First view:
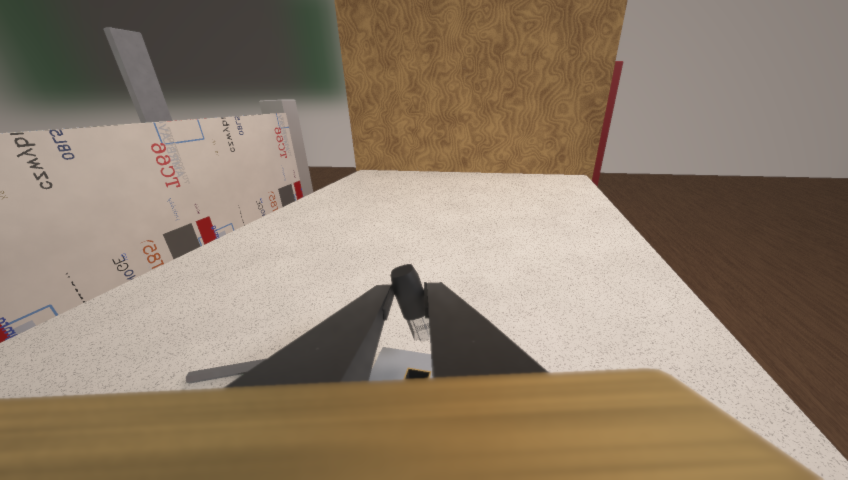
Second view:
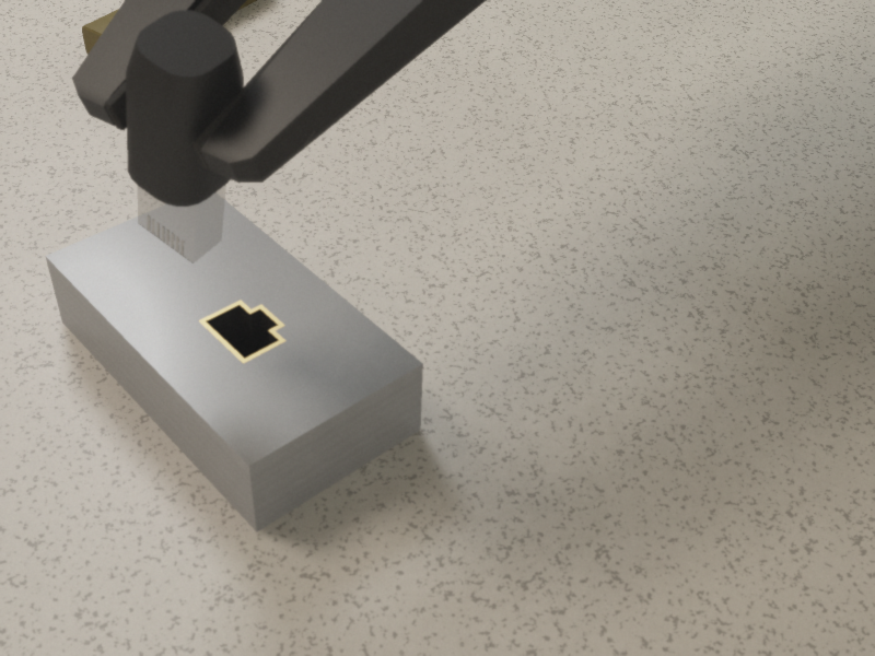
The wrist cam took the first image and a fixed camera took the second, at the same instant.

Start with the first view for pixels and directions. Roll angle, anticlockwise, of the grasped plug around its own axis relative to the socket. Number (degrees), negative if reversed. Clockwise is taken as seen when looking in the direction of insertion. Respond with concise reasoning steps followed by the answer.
Across its tip, its midline runs from (414, 337) to (435, 331)
Matched to the socket, that would run from (415, 335) to (435, 333)
So it's rolled about 15° anticlockwise
Final answer: 15

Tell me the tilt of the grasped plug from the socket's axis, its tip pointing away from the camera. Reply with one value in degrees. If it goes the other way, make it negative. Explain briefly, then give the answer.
Tip at (425, 334)
30 mm back along its center line: (407, 286)
If it were straight, that would be at (422, 286)
The difference has a component of 2.8 px further from the camera
At about 1.13 px/mm, that's 2.8 / 1.13 = 2.5 mm
Its top leans asin(2.5 / 30) = 5° that way, so its tip points nearer to the camera
Final answer: -5

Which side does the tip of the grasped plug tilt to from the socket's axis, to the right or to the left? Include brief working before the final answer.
Tip at (425, 334)
30 mm back along its center line: (407, 286)
If it were straight, that would be at (422, 286)
The difference has a component of 15.4 px to the left
At about 2.03 px/mm, that's 15.4 / 2.03 = 7.6 mm
Its top leans asin(7.6 / 30) = 15° that way, so its tip points to the right
Final answer: right

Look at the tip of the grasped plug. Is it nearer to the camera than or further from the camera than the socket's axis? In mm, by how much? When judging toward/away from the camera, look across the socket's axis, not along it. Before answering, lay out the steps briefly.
The first view: tip at (425, 334), socket at (417, 375)
The second view: tip at (179, 232), socket at (241, 330)
Let g be the gap along the axis, d the offset away from the first view's camera, and s the offset to the right in the first view
s ≈ 5.3 mm
In the first view it looks 19.7 mm out along the axis: 0.66 g + 0.75 d - 0.02 s = 19.7
In the second view it looks 16.6 mm out along the axis: 0.74 g - 0.49 d + 0.46 s = 16.6
Solving: g = 23.1 mm, d = 6.0 mm
Final answer: 6.0 mm further

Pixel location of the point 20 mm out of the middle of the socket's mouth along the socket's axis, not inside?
(415, 348)

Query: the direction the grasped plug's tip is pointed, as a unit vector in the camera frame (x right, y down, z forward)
[0.29, 0.89, 0.34]

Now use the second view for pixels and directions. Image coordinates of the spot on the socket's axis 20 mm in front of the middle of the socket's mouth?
(232, 240)

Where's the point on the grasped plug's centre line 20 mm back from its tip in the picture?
(183, 145)

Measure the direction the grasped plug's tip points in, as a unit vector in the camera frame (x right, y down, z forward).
[-0.21, 0.57, 0.80]

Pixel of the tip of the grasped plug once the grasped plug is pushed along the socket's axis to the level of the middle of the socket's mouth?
(195, 339)

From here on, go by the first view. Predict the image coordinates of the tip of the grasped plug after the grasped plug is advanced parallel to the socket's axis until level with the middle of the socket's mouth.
(426, 366)
